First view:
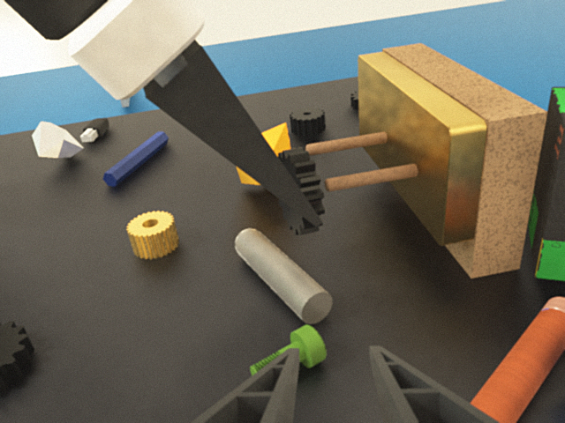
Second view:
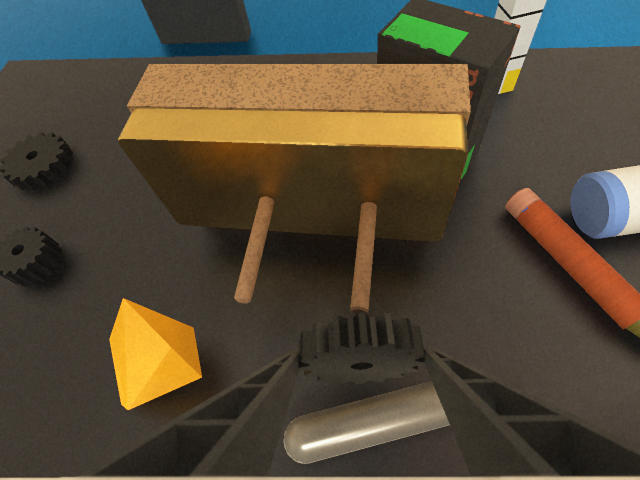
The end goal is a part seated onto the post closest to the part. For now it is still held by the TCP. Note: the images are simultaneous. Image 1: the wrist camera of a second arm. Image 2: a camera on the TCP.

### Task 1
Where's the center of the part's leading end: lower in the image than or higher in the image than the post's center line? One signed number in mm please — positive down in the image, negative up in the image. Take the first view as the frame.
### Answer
0.6

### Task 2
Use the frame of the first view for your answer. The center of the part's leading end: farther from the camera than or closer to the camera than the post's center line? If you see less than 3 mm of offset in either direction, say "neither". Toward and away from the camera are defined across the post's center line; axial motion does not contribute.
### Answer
neither

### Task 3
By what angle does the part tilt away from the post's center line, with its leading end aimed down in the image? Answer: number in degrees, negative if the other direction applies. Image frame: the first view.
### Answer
-1

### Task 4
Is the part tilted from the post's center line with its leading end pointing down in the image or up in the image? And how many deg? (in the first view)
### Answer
1° up

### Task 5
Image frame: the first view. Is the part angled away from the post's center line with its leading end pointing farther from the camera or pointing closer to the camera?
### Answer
farther

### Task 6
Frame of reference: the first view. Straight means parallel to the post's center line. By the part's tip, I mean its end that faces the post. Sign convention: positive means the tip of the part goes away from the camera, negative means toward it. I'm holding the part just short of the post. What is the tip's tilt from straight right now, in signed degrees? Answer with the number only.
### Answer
11
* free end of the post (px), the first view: (325, 185)
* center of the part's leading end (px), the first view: (307, 189)
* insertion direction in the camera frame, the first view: [0.98, -0.18, 0.10]
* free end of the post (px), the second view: (359, 312)
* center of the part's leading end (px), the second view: (359, 338)
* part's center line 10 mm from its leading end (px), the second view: (361, 362)
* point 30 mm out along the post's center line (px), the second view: (352, 386)
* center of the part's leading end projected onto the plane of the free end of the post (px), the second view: (361, 312)
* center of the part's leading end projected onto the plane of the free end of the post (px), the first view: (326, 186)

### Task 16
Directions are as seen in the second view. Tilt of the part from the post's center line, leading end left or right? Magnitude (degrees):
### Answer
10° left

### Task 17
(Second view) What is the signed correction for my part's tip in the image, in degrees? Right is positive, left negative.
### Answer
10°

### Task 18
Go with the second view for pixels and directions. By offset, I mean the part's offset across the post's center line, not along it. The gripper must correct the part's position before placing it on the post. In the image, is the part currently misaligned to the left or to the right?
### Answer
To the right

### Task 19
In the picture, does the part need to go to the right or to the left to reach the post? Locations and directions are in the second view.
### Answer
It needs to go to the left.
